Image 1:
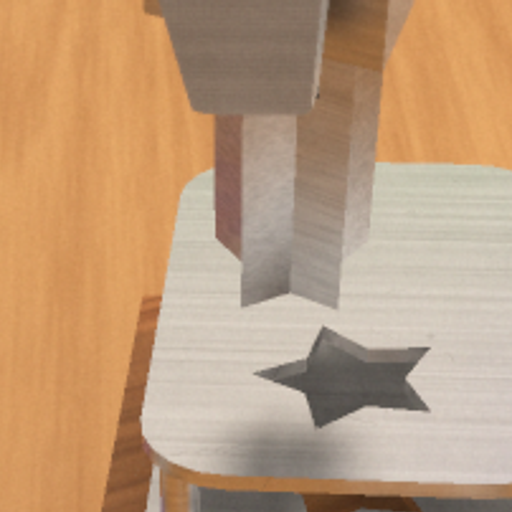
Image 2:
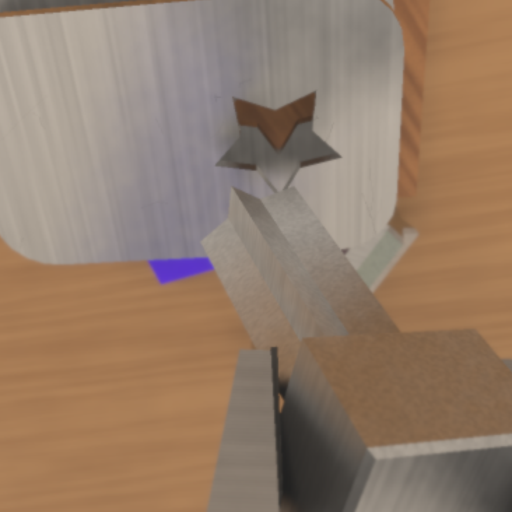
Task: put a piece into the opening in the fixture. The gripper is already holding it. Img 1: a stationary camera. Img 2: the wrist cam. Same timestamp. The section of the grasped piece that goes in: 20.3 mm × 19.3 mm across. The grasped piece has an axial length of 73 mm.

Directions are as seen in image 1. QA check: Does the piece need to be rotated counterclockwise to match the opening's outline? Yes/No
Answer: Yes
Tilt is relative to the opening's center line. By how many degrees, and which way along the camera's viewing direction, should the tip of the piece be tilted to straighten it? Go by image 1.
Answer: 20° toward the camera
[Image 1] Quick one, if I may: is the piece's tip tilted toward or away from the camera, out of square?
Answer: Away
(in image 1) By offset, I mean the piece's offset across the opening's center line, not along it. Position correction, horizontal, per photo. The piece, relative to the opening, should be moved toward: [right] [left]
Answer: Right
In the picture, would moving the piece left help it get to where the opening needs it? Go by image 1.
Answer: No
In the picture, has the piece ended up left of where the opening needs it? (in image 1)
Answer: Yes
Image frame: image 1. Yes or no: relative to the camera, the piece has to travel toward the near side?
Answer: Yes
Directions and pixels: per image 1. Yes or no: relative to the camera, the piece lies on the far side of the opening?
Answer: Yes
